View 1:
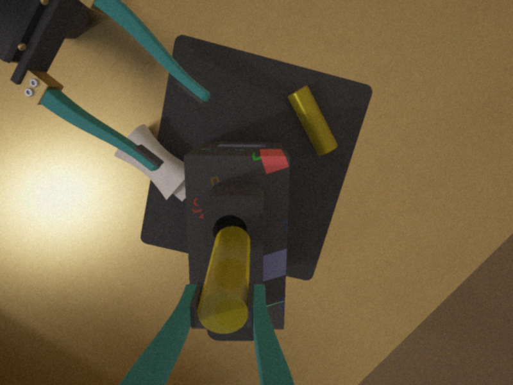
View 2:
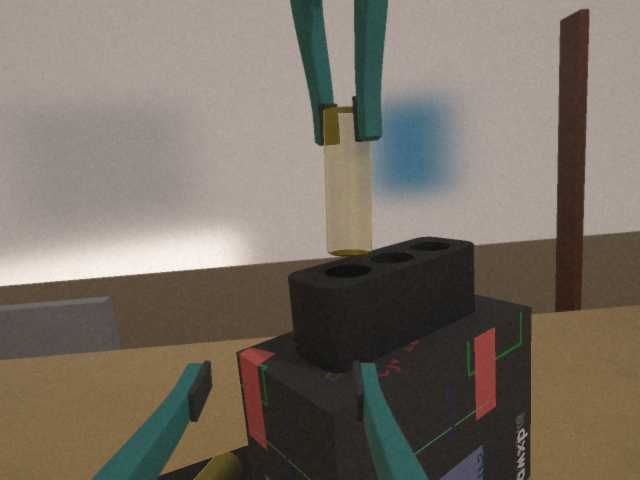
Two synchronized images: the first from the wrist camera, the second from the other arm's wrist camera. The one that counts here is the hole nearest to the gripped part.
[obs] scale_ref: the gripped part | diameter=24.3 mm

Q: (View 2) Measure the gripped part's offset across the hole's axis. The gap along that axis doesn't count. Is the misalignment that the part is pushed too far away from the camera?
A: Yes
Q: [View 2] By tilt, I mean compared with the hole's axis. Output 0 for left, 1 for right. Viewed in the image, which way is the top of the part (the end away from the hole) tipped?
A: 1
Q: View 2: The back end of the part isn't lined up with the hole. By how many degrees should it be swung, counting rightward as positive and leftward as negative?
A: -3°
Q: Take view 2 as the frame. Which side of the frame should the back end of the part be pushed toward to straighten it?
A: Left
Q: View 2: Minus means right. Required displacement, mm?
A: 1.5 mm
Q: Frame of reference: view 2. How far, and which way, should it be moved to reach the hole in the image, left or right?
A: 1.5 mm left
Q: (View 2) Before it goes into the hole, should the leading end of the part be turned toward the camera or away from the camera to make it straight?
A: away
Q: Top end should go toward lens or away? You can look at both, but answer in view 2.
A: toward
